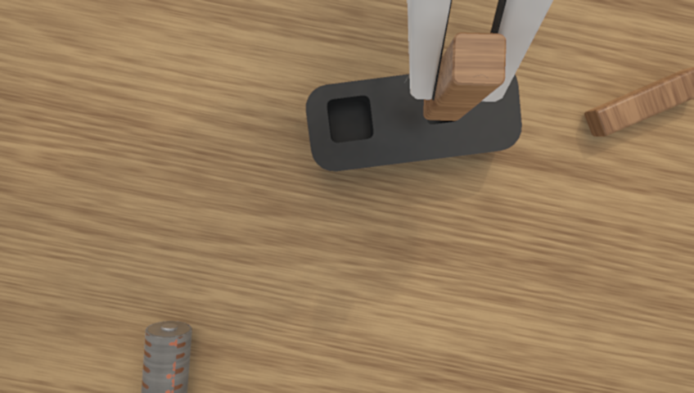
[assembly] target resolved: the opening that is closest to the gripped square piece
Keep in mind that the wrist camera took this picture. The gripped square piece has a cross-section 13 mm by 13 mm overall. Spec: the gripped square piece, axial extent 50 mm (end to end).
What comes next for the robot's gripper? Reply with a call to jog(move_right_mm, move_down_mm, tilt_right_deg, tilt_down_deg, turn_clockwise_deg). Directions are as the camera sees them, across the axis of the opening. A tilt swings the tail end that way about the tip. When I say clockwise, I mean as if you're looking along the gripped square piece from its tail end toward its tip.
jog(7.1, -1.1, 1, 7, -9)

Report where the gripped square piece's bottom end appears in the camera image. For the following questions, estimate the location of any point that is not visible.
(442, 101)

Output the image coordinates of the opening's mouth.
(441, 107)

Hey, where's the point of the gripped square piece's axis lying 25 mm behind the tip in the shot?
(457, 84)

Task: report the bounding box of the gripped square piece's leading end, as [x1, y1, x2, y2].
[424, 84, 460, 119]

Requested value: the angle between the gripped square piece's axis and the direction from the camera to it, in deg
16

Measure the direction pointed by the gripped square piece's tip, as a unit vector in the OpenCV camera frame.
[0.01, 0.02, 1.00]

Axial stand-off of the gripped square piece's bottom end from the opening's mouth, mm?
Hard to tell from nearly end-on: about 28 to 51 mm. A look from the side would help.

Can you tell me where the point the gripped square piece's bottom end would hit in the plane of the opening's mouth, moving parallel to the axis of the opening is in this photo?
(424, 110)

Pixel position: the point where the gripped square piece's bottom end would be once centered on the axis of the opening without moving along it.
(462, 98)
